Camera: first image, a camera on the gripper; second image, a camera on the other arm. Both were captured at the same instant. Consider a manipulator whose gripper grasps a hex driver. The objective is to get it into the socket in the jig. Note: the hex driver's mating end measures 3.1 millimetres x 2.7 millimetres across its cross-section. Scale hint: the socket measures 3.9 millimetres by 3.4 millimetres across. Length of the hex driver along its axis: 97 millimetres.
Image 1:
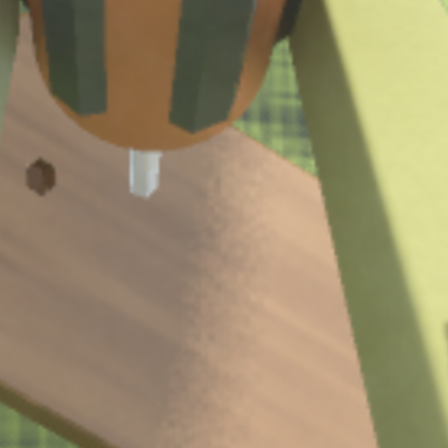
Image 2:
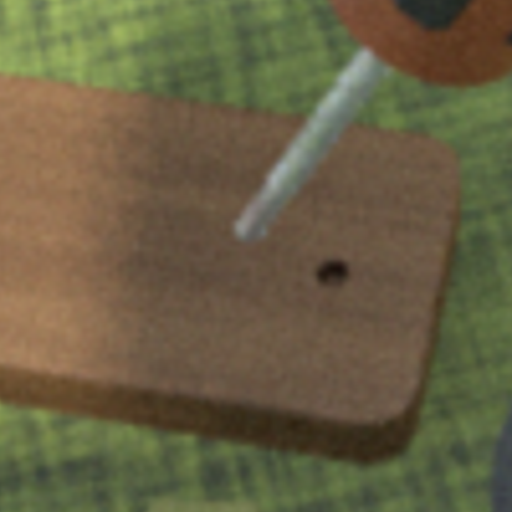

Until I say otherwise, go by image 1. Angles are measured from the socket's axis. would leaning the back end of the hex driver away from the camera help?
yes

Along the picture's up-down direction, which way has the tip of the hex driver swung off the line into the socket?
Downward

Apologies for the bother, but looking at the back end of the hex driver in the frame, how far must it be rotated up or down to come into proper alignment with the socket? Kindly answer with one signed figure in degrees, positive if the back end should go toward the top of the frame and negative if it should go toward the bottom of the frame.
-15°

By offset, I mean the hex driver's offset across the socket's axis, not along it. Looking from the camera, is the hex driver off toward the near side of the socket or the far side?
Far side

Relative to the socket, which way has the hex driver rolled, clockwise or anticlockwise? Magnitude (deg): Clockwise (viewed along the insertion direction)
Can't tell exactly from this view: somewhere between 1° anticlockwise and 30° anticlockwise. I'd look again from closer, or from another side.
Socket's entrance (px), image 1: [41, 176]
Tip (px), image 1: [142, 183]
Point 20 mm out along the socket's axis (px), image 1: [112, 152]
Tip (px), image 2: [248, 231]
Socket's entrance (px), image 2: [333, 273]
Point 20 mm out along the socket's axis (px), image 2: [322, 168]
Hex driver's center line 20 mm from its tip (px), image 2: [319, 135]
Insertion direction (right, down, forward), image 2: [0.04, 0.55, 0.83]
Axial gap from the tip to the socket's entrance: 10 mm
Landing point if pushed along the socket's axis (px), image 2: [256, 279]
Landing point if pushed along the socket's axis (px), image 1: [107, 193]
